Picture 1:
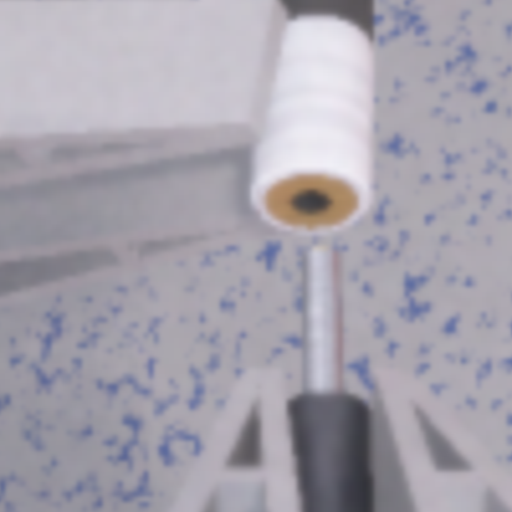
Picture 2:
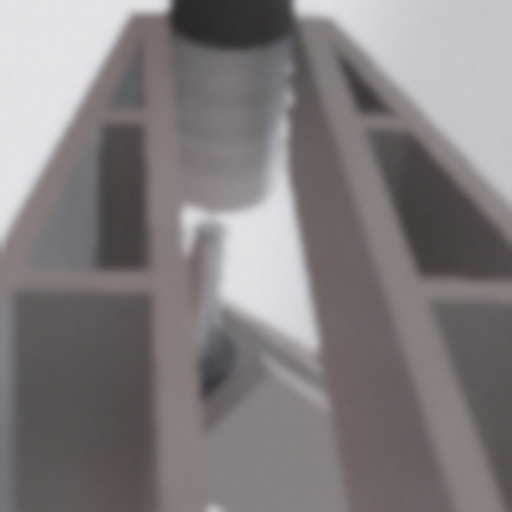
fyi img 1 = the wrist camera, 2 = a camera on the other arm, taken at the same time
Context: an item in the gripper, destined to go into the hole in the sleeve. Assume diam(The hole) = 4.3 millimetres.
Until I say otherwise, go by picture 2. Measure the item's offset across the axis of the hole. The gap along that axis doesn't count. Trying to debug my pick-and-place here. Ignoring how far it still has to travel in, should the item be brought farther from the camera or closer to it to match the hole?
Closer
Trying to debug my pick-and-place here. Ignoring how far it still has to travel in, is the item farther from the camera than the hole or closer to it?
Farther
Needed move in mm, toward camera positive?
1.1 mm
